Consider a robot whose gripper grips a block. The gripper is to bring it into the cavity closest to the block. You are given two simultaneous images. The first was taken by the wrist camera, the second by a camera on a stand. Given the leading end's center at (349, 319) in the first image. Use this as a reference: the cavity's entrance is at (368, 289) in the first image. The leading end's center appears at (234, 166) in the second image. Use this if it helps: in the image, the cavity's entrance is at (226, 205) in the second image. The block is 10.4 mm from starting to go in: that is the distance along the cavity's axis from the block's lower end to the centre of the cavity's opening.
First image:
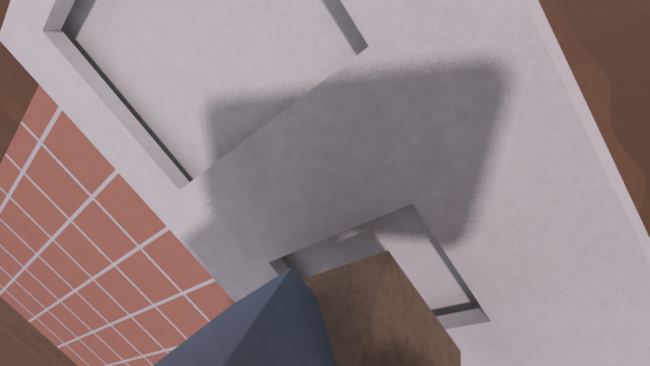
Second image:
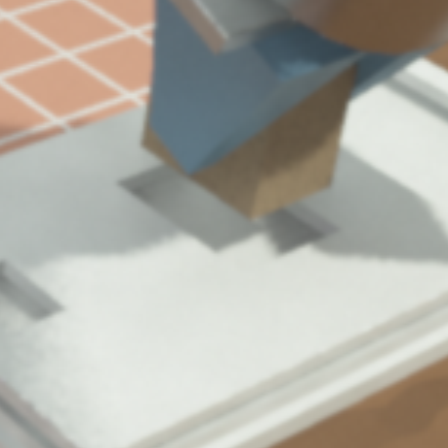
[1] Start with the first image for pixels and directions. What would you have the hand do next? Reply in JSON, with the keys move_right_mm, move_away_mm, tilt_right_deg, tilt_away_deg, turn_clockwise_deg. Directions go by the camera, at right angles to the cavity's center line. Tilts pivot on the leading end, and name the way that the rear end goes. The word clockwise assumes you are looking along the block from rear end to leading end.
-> {"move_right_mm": 2.2, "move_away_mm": 0.1, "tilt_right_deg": 0, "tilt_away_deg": 0, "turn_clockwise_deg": 0}
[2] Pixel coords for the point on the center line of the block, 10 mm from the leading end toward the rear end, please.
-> (336, 360)
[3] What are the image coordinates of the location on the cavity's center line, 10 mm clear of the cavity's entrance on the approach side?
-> (359, 321)
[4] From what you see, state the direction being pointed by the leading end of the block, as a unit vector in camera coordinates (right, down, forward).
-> [0.33, -0.47, 0.82]
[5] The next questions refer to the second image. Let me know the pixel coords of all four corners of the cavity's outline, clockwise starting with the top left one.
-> (114, 182), (212, 145), (342, 229), (243, 273)
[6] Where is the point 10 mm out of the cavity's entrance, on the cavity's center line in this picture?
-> (233, 172)
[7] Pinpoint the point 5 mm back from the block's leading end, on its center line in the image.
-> (237, 149)
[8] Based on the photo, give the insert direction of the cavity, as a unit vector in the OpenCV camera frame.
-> [-0.05, 0.86, 0.51]
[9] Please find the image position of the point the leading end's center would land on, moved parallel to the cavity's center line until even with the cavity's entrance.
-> (227, 201)
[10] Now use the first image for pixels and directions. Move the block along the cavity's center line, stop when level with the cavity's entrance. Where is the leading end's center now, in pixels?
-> (360, 285)
